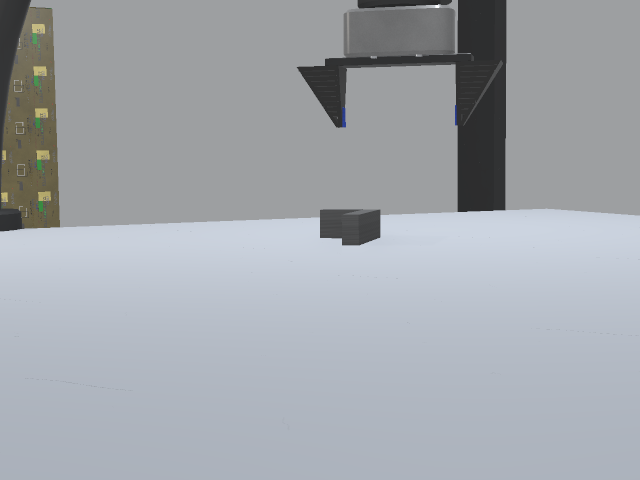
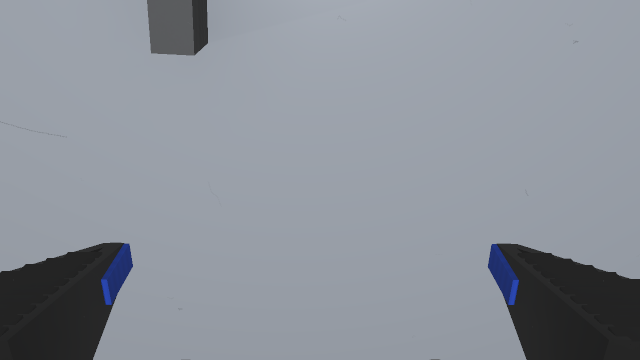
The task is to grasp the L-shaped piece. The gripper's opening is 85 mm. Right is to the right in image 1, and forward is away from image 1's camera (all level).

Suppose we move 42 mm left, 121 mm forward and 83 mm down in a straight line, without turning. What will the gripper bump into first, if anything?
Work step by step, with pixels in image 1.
Path of the gripper's tip: (399, 126) to (341, 224)
Height above the table: 95 mm to 11 mm
Nothing is in the way.
Answer: Nothing
